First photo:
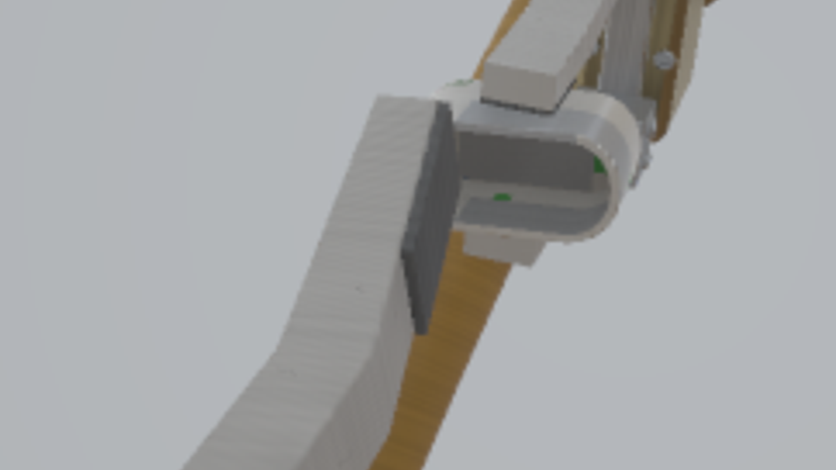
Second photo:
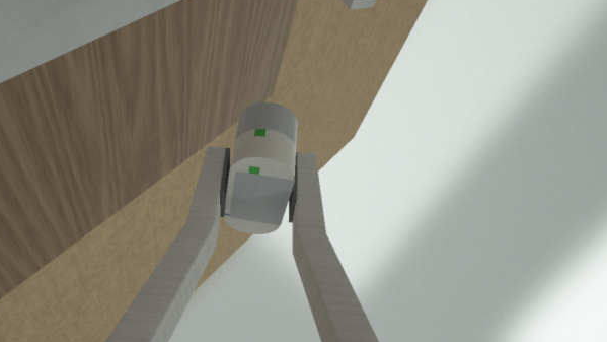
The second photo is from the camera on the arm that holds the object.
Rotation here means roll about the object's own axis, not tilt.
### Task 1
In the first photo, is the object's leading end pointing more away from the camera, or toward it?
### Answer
toward
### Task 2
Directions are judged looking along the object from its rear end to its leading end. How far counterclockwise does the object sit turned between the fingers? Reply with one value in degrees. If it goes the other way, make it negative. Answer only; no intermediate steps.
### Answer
-5
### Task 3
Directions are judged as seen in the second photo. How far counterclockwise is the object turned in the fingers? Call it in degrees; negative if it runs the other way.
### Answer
-5
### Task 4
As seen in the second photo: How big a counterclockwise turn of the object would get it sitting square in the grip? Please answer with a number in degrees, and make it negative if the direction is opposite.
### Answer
+5
